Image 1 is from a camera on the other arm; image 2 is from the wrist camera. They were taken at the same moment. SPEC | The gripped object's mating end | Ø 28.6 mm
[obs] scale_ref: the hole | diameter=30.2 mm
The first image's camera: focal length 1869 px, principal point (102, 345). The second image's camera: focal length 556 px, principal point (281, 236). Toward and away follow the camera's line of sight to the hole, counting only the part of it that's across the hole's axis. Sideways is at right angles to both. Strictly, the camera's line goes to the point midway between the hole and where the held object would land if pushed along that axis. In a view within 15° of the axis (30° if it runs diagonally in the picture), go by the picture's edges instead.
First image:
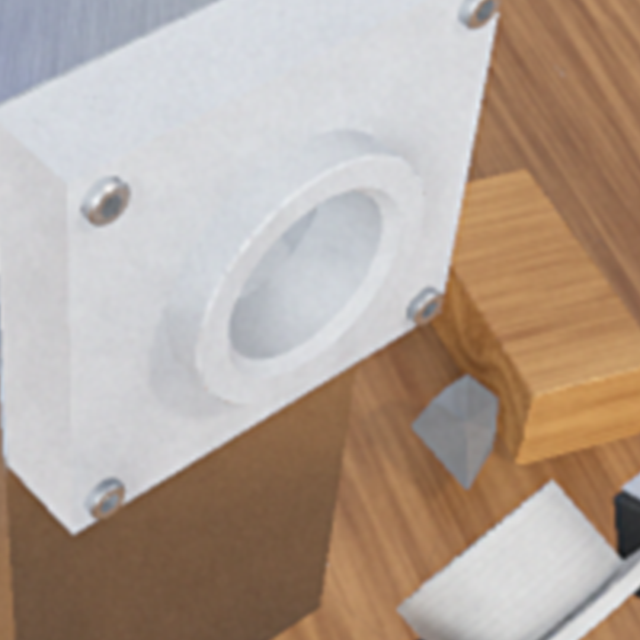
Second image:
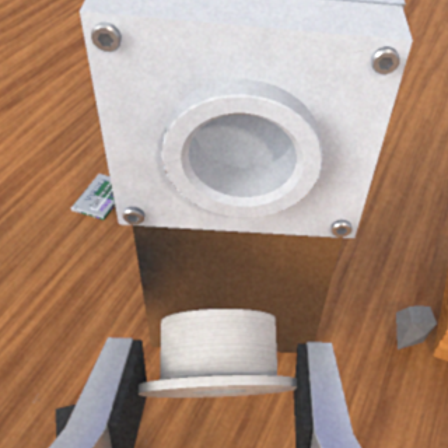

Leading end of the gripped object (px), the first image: (474, 545)
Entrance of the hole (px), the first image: (315, 284)
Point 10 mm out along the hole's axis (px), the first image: (361, 324)
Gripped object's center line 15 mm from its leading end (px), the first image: (544, 628)
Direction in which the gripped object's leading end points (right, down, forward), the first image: [-0.62, -0.76, 0.19]
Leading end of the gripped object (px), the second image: (218, 320)
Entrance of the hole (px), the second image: (242, 163)
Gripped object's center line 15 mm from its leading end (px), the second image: (219, 381)
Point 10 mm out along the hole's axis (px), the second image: (241, 188)
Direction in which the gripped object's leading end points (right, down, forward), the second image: [-0.05, -0.94, 0.33]
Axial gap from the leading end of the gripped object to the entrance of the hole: 40.0 mm
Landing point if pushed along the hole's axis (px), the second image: (228, 208)
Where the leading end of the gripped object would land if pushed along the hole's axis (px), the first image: (287, 377)
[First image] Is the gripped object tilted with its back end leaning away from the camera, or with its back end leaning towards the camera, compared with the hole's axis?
Away
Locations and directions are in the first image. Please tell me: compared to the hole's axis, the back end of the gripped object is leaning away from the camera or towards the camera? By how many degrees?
Away, 21°
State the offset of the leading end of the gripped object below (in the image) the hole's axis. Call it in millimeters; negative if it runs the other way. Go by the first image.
13.2
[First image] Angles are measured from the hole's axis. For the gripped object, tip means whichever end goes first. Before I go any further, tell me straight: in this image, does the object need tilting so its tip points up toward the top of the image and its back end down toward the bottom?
No
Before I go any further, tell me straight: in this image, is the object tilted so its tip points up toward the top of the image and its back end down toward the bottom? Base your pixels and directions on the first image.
Yes
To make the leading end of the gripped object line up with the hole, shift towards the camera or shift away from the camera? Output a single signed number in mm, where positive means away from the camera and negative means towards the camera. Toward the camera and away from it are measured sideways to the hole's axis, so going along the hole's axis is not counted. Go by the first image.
-12.9
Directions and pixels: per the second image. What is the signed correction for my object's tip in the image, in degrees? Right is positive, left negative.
5°
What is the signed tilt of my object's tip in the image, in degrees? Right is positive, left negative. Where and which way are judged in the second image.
-5°
